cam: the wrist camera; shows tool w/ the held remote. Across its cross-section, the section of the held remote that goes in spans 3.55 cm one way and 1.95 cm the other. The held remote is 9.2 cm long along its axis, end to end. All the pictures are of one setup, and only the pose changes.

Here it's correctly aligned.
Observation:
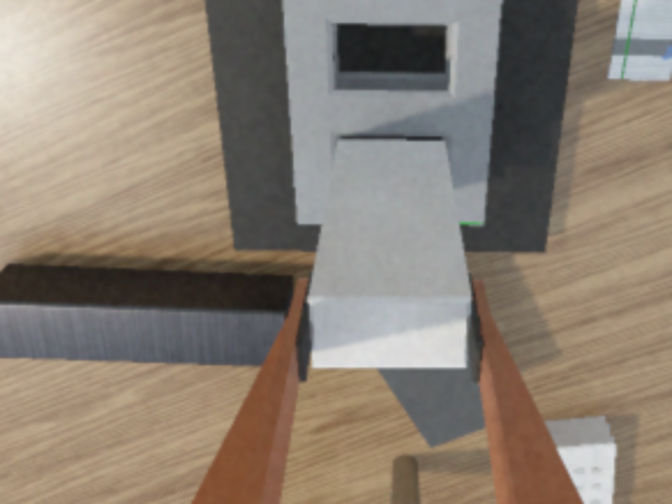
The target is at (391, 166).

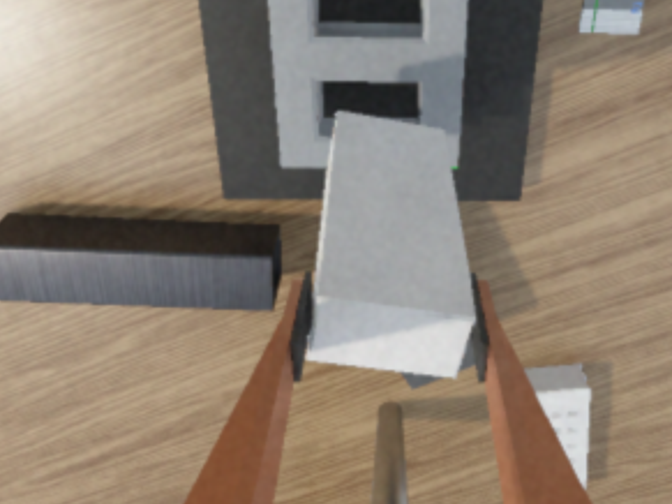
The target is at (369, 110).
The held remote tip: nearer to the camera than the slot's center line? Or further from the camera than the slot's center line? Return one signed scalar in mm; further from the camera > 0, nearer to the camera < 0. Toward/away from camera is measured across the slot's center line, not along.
3.0
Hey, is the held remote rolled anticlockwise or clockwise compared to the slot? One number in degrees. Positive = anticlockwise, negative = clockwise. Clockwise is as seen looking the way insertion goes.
-11.0
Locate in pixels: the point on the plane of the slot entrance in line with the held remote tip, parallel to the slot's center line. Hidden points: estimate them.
(386, 119)

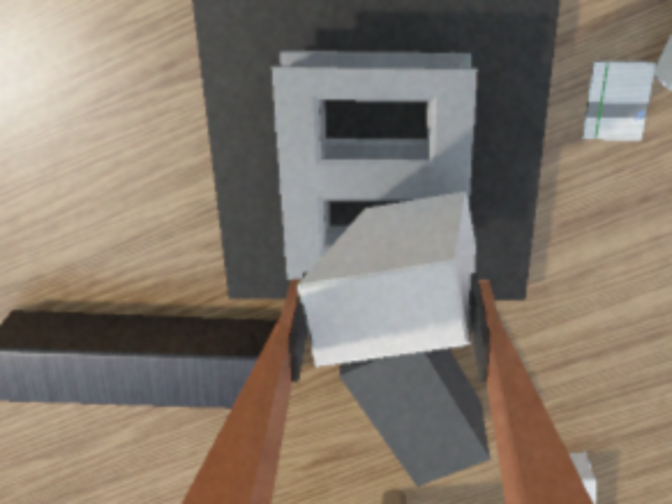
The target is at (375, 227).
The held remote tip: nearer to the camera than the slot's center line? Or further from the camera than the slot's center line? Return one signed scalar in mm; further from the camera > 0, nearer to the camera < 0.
-4.1
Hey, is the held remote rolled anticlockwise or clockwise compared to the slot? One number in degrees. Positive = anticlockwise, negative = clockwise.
12.8
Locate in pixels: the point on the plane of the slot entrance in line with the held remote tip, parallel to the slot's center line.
(419, 217)

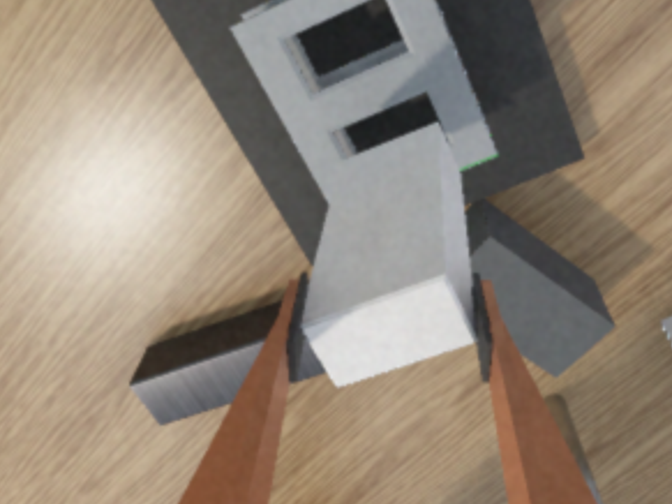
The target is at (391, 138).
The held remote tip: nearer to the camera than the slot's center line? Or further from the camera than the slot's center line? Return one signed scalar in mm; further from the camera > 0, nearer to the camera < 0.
1.7
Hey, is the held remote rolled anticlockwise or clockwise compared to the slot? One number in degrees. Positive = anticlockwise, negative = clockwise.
-0.3
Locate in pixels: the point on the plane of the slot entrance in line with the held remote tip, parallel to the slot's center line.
(400, 142)

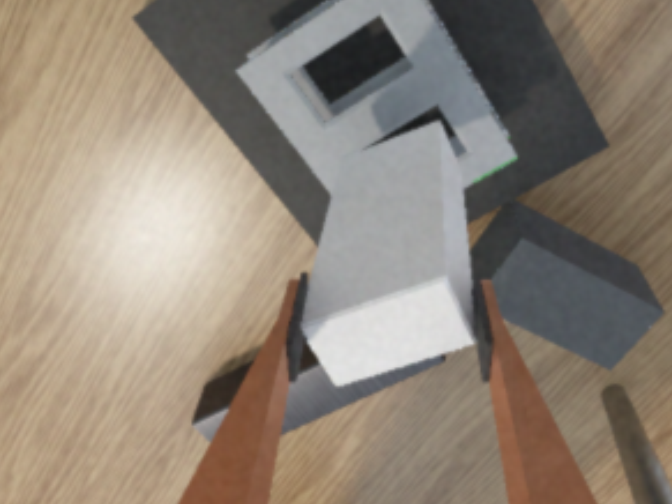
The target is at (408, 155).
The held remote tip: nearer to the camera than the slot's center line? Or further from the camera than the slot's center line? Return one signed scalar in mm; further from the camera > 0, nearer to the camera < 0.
-4.6
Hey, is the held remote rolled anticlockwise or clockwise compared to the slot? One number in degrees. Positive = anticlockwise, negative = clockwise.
-9.1
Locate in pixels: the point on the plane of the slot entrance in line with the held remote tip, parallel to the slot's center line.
(401, 143)

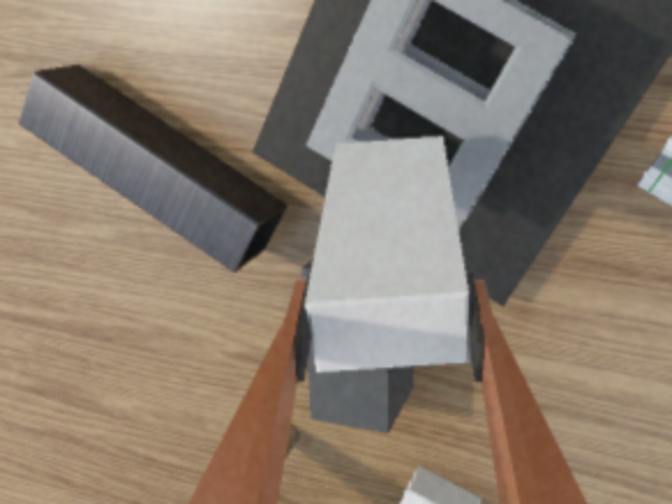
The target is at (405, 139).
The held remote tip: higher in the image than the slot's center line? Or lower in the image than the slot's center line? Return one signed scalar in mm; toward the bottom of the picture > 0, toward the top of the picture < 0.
5.1
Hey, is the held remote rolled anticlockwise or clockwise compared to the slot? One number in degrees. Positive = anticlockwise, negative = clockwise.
29.7
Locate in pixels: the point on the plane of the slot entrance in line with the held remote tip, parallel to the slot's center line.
(408, 153)

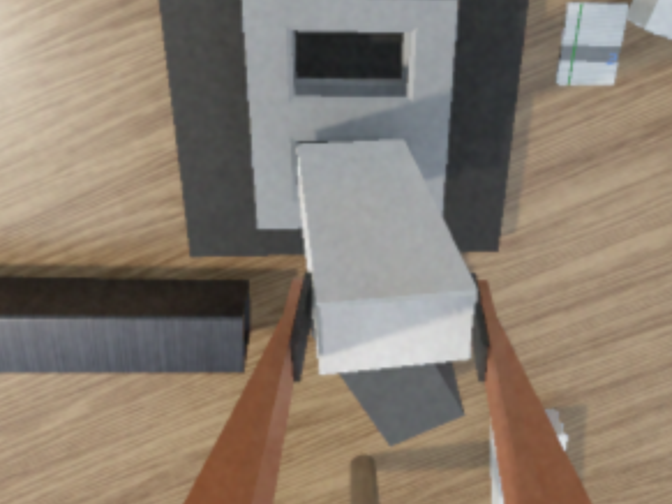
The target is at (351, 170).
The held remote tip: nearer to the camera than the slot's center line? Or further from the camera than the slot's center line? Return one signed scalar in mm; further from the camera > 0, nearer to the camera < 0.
-3.1
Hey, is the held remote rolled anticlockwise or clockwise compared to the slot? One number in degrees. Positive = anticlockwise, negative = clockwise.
0.9
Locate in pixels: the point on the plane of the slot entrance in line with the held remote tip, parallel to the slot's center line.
(350, 162)

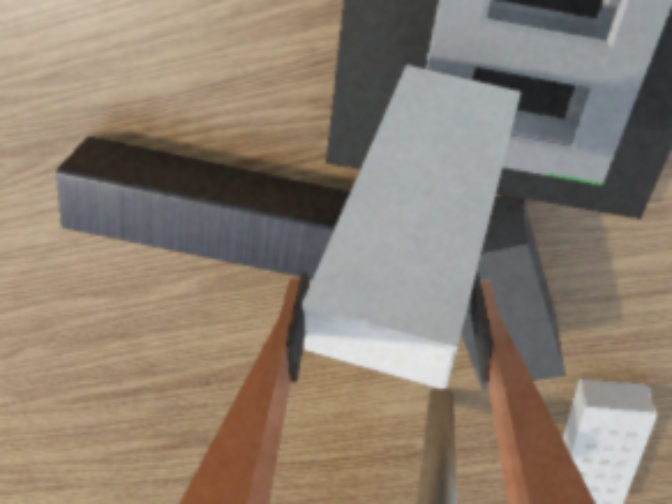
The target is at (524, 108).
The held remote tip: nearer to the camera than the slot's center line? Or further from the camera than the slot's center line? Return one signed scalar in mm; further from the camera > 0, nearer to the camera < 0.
-6.9
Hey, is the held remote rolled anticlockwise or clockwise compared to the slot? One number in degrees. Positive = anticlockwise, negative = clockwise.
1.9
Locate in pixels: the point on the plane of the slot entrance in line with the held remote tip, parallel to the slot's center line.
(459, 94)
